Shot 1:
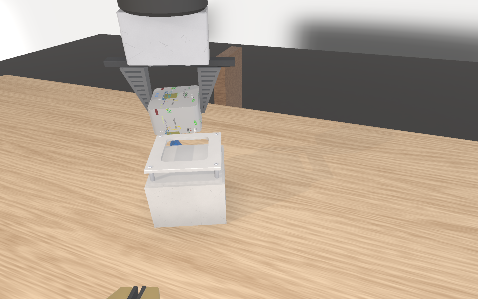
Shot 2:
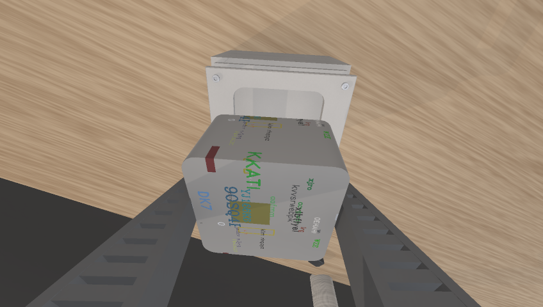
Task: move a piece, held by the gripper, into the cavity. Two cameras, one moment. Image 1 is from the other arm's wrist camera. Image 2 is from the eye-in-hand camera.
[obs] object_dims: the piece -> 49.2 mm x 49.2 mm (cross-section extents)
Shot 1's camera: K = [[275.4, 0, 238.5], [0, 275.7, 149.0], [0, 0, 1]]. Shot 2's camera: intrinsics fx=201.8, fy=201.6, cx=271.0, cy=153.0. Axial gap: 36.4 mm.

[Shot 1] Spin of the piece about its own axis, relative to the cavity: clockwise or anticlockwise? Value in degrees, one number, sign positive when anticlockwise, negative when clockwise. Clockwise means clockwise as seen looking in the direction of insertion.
1
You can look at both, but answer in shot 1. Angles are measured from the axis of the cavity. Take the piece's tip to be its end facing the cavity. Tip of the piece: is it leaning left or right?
Right.
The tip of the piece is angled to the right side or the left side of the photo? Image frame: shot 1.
It is angled to the right side.
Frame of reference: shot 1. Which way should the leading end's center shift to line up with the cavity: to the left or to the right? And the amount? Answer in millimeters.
right, 2.8 mm
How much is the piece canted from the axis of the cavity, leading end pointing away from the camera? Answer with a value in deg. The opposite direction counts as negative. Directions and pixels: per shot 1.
3
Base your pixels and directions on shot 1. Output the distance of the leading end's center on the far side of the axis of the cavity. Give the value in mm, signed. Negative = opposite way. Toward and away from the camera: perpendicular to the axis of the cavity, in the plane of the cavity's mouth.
-0.3
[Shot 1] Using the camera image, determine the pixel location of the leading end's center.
[179, 121]
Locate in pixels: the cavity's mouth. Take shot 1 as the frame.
[186, 148]
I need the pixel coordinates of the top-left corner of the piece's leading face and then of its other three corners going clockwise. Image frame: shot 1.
[160, 112], [202, 108], [201, 131], [153, 135]
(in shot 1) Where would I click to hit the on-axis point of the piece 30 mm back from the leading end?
[174, 96]
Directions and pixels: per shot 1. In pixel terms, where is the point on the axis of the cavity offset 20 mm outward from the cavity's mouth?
[184, 133]
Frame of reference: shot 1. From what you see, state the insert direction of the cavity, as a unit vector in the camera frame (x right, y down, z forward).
[0.01, 0.83, 0.55]
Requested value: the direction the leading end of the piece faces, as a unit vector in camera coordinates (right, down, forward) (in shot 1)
[0.04, 0.79, 0.61]
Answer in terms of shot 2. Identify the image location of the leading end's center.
[270, 165]
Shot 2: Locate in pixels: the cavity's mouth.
[276, 132]
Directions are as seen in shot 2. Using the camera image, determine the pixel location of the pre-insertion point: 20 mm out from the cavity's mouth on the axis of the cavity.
[276, 147]
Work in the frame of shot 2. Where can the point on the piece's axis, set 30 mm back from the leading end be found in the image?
[263, 218]
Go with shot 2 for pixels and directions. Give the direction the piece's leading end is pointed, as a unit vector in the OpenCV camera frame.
[0.07, -0.56, 0.82]
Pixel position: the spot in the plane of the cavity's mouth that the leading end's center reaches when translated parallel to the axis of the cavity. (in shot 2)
[272, 133]
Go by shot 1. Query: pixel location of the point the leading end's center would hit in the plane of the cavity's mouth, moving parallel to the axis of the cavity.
[183, 148]
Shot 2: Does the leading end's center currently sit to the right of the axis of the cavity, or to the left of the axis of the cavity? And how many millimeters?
left, 2.7 mm
